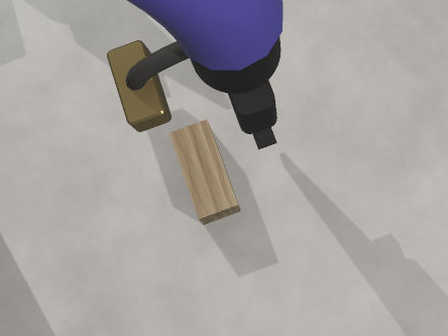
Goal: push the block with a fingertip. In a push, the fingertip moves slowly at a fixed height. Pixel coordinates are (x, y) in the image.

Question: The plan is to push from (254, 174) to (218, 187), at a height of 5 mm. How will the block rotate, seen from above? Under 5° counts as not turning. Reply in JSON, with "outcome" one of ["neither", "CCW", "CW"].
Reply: {"outcome": "CW"}
